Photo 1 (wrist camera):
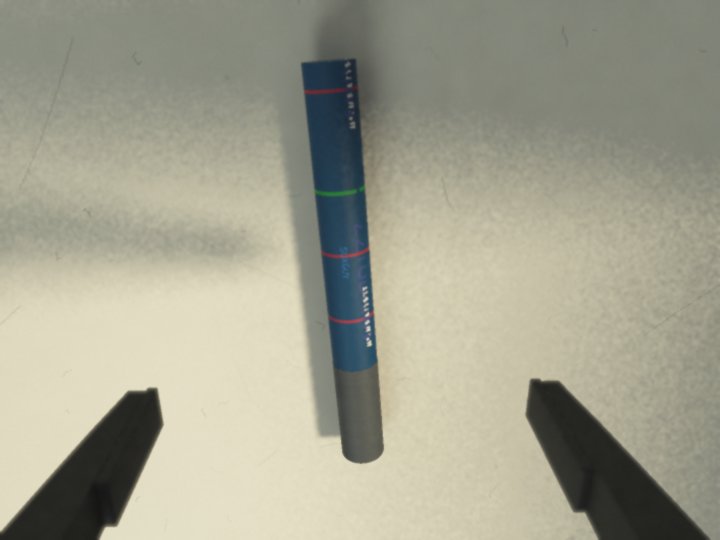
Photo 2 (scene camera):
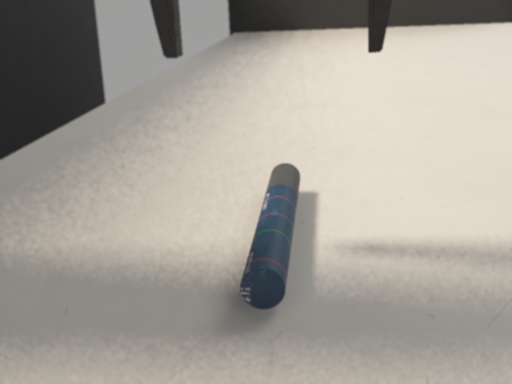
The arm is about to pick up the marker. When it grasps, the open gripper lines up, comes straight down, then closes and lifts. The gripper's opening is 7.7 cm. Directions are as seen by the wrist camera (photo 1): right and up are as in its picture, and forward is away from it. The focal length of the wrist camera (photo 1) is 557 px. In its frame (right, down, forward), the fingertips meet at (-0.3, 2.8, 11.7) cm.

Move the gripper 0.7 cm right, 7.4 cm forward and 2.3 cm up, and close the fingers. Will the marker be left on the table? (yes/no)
no
